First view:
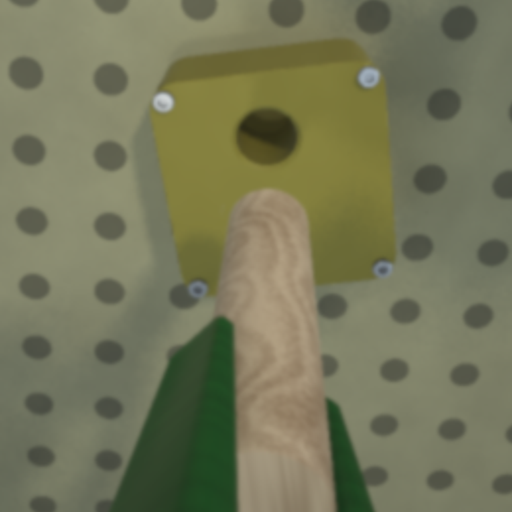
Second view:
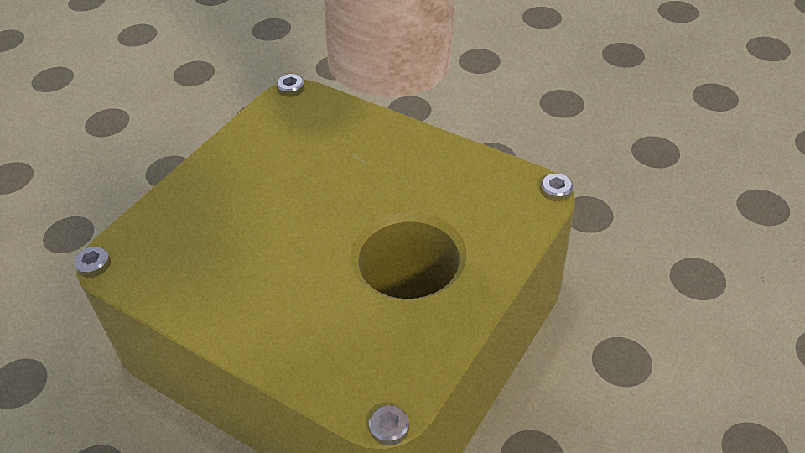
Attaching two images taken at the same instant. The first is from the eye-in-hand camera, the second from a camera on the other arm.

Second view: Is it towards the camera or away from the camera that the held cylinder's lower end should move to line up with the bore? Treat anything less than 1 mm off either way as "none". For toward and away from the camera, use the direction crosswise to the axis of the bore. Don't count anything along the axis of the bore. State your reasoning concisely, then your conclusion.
The second view: tip at (389, 59), bore at (408, 254)
The first view: tip at (268, 225), bore at (266, 139)
Let g be the gap along the axis, d the offset away from the second view's camera, and s the offset to the right in the second view
s ≈ -1.5 mm
In the second view it looks 31.2 mm out along the axis: 0.65 g + 0.76 d + 0.01 s = 31.2
In the first view it looks -0.6 mm across the axis (right is positive): -0.78 d - 0.63 s = -0.6
Solving: g = 45.7 mm, d = 2.0 mm
Final answer: Towards
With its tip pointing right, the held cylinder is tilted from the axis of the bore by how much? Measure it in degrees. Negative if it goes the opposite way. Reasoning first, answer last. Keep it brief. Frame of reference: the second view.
Tip at (389, 59)
10 mm back along its center line: (389, 4)
If it were straight, that would be at (385, 4)
The difference has a component of 3.4 px right
At about 6.62 px/mm, that's 3.4 / 6.62 = 0.5 mm
Its tail end leans asin(0.5 / 10) = 3° that way, so its tip points left
Final answer: -3
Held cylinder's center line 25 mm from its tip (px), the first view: (266, 291)
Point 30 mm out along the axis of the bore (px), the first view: (268, 185)
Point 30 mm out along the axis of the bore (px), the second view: (402, 140)
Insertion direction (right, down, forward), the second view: [0.04, 0.67, 0.74]
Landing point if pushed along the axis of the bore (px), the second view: (400, 247)
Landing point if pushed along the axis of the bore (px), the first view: (265, 146)
